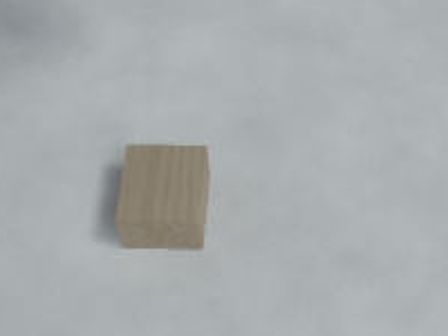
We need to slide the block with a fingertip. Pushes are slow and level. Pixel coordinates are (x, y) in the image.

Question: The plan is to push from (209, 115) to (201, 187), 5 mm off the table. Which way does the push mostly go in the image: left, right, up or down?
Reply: down

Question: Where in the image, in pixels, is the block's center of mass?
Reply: (164, 196)

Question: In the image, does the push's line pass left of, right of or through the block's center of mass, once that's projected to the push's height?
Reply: Right of it

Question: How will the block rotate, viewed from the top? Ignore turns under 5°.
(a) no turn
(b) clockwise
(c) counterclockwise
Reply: b
